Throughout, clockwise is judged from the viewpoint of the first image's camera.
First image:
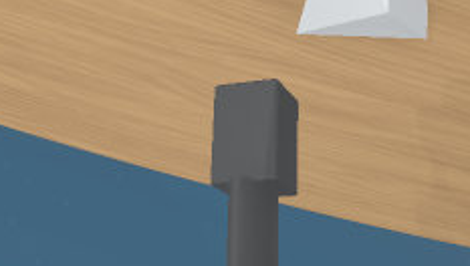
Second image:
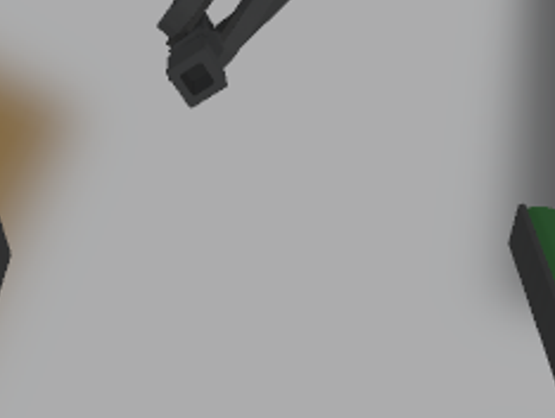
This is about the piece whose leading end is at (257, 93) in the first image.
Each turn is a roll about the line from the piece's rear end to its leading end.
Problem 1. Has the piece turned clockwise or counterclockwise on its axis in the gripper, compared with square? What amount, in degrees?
Counterclockwise, 16 degrees
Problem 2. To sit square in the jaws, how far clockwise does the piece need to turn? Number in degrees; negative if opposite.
16
